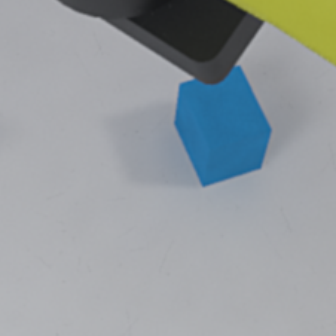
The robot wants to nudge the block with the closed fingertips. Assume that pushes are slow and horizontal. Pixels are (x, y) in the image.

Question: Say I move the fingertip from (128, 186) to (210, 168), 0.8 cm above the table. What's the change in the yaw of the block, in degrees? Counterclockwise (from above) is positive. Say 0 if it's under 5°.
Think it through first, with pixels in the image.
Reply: In the image, it goes mostly right.
The center of mass is at (221, 126). Projected to the push's height, it's at (218, 139).
The push's line passes below the center of mass.
Pushing right, below the center of mass, turns it counterclockwise.
Answer: 17
